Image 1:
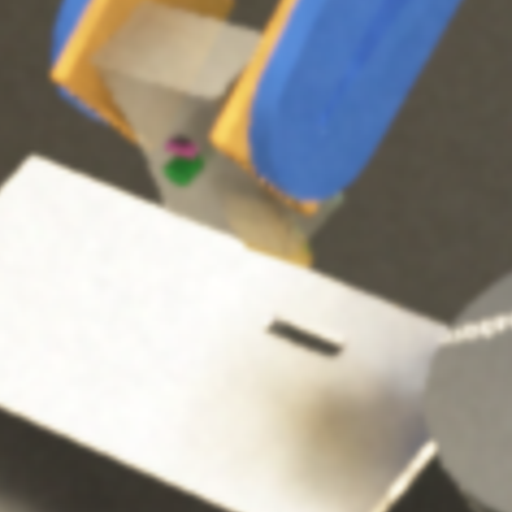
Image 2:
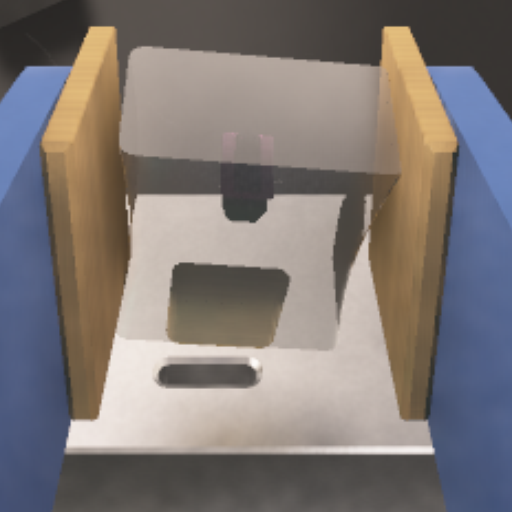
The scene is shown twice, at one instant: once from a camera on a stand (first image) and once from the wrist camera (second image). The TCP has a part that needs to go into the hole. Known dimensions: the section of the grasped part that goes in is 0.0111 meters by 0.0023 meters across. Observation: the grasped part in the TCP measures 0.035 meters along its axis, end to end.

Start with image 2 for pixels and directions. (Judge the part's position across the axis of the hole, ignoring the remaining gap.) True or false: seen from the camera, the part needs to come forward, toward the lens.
False
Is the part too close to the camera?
Yes.
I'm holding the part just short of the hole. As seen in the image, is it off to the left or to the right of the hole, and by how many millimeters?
To the right, 1.5 mm
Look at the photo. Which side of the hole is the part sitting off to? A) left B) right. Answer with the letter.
B
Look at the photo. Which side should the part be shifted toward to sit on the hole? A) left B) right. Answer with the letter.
A
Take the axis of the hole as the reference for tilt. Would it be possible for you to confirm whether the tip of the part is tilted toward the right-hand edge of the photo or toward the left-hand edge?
It is tilted toward the left-hand edge.
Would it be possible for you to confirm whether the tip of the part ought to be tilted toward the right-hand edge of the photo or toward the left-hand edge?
It ought to be tilted toward the right-hand edge.
